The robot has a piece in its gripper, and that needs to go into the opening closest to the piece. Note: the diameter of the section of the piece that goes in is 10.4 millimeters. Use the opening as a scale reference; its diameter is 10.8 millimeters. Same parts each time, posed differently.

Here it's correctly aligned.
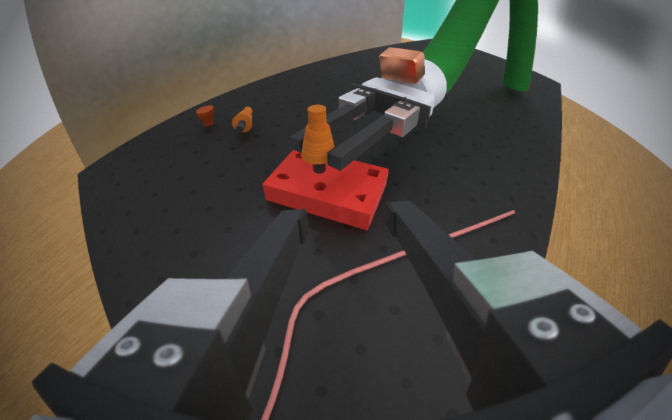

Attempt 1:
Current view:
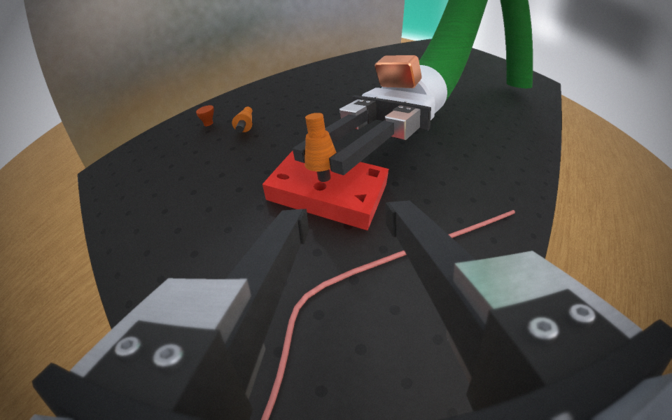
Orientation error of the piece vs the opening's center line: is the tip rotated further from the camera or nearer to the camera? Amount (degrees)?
Nearer, 6°

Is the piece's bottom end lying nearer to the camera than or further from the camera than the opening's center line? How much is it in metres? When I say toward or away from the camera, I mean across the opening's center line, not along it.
Nearer, 0.003 m
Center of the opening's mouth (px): (320, 186)
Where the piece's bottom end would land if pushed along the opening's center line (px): (324, 188)
